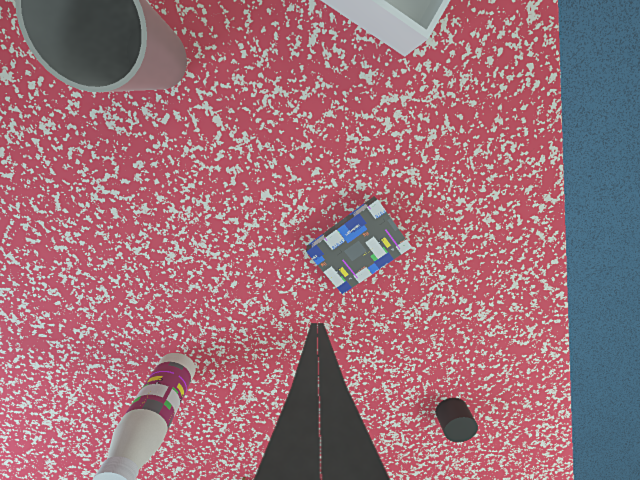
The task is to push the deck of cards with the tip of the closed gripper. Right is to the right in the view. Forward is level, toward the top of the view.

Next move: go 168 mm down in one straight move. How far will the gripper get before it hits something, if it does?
All the way
